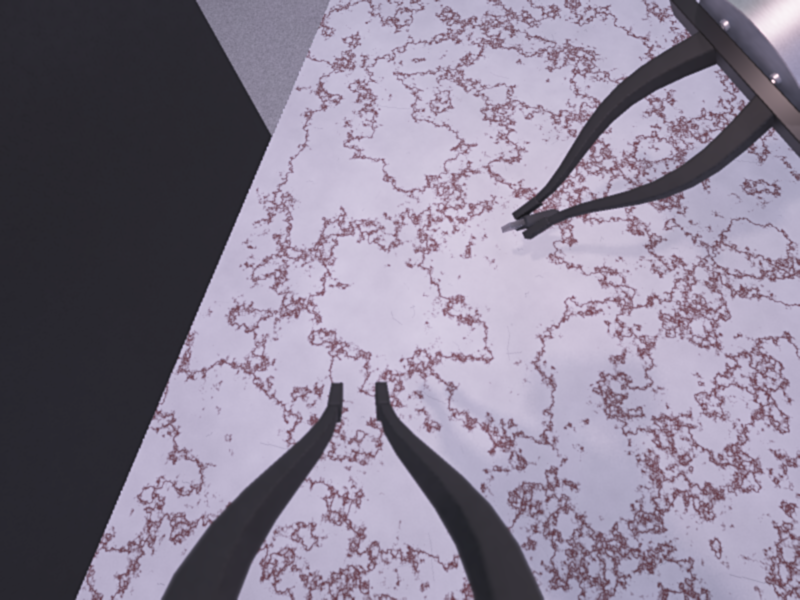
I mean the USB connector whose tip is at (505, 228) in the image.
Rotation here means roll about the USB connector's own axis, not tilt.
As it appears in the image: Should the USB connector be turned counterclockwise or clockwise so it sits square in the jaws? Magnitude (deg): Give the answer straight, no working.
17 degrees counterclockwise
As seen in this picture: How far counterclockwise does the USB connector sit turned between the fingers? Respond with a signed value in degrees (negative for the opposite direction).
-17
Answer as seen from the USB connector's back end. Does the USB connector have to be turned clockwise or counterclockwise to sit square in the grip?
Clockwise
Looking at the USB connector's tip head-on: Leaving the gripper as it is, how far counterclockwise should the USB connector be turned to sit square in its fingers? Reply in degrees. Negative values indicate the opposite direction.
17
